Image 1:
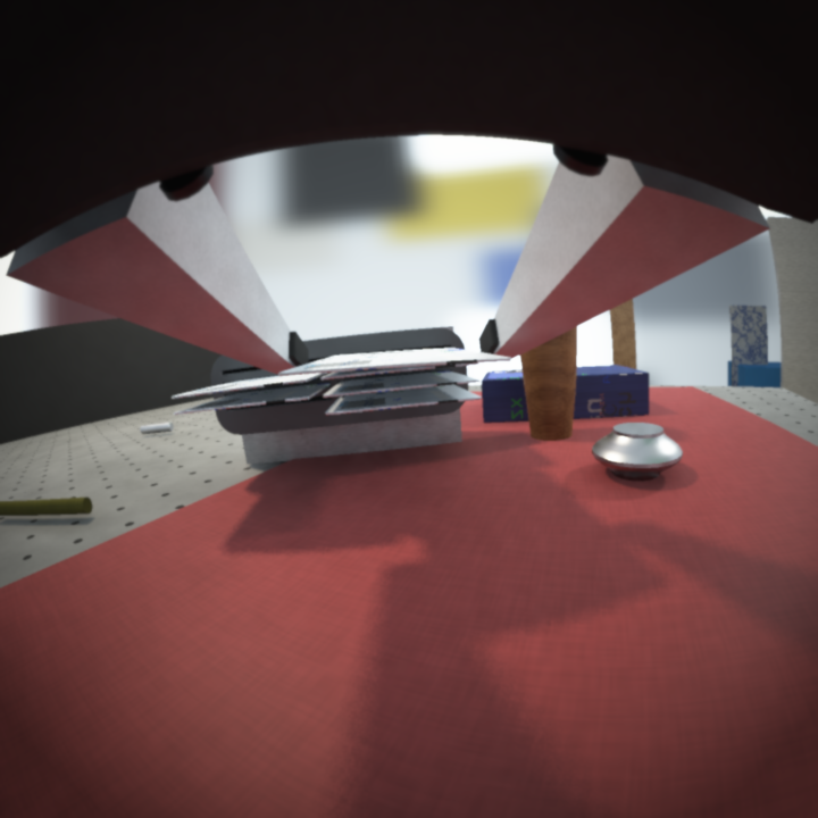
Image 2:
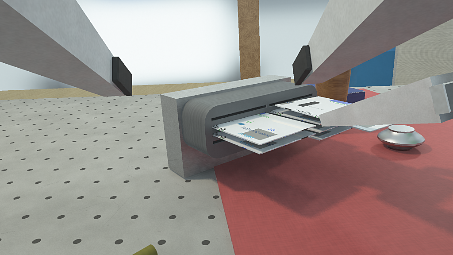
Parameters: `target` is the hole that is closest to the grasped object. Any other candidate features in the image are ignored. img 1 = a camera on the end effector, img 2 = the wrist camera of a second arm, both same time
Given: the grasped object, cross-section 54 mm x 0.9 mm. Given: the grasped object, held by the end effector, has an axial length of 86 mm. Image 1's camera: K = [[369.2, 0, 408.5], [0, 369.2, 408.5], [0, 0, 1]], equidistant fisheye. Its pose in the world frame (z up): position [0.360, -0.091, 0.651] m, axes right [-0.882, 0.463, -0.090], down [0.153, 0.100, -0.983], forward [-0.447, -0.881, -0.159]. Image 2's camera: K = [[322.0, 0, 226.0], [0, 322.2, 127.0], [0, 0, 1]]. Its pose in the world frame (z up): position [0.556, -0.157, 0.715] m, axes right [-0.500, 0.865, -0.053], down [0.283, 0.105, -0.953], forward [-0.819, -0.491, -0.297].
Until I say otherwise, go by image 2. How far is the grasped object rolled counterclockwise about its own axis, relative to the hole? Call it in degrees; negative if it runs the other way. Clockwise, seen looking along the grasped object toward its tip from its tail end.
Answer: -2

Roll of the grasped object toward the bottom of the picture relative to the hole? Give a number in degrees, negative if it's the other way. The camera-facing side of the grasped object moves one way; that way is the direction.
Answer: -2

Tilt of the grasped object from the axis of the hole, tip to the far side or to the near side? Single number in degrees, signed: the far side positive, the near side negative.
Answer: 2
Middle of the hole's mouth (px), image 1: [393, 352]
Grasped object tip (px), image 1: [394, 352]
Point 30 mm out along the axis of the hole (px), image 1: [396, 352]
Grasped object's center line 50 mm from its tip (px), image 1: [394, 357]
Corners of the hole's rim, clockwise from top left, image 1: [336, 356], [449, 345], [449, 349], [336, 360]
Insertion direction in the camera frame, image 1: [-0.08, -0.15, 0.99]
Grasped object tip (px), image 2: [297, 100]
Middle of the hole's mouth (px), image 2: [292, 99]
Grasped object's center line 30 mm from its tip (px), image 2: [325, 107]
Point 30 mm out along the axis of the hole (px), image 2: [320, 104]
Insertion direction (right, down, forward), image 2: [-0.60, -0.21, 0.77]
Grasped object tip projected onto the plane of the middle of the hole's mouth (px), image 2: [292, 99]
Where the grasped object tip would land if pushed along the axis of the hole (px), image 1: [393, 352]
